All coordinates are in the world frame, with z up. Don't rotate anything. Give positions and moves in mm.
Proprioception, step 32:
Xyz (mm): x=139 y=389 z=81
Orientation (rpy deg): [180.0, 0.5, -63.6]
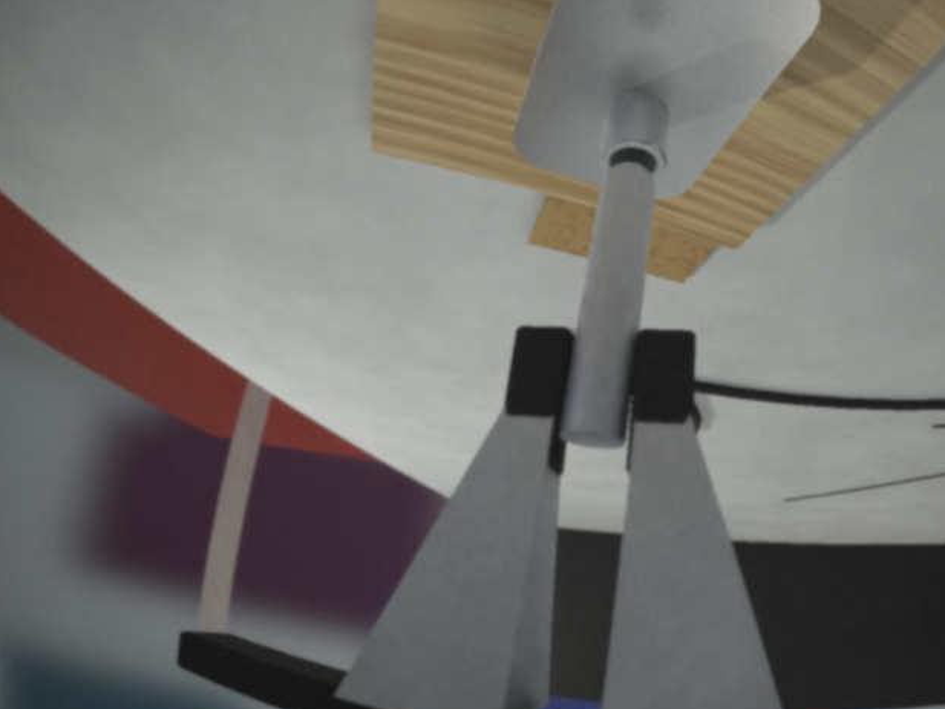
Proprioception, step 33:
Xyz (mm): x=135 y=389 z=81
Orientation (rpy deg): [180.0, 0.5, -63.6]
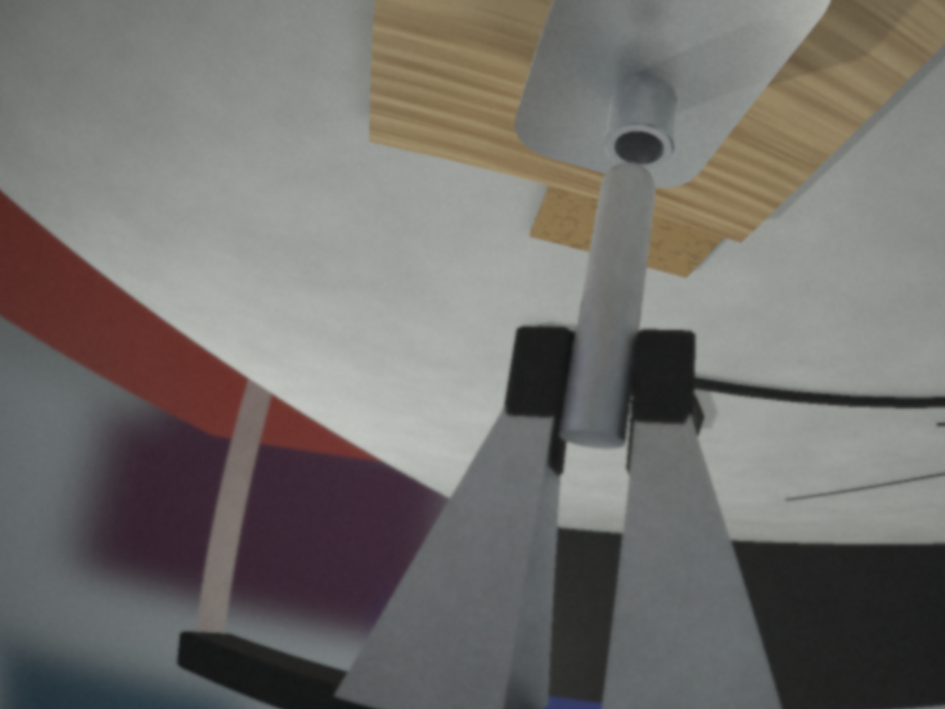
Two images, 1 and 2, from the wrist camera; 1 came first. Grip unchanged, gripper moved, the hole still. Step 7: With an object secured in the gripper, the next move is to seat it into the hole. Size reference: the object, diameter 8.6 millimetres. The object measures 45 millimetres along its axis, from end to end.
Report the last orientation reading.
[180.0, 0.5, -63.6]

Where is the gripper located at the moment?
x=135 y=389 z=81

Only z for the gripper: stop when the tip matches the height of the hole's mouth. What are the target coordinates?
x=135 y=389 z=73

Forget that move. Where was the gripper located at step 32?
x=139 y=389 z=81
